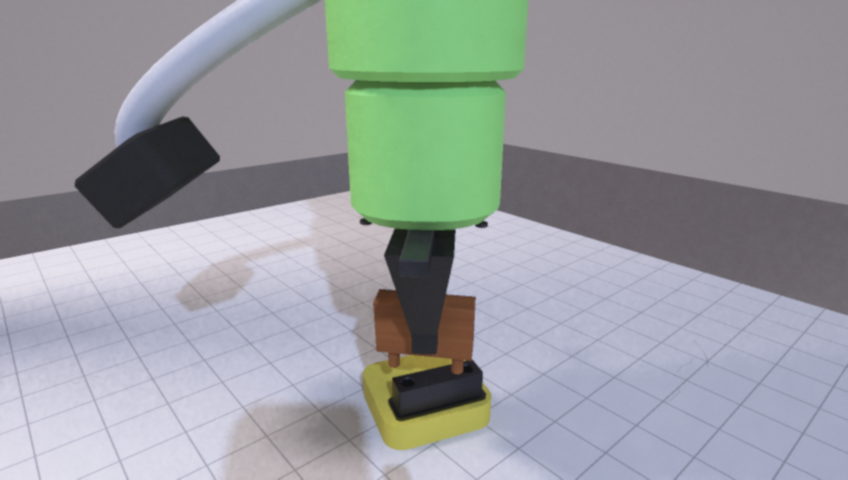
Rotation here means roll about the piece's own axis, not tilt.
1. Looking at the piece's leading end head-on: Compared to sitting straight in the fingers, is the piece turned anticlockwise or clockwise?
Anticlockwise
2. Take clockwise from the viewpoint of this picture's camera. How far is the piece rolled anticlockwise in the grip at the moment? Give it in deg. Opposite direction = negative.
-4.6
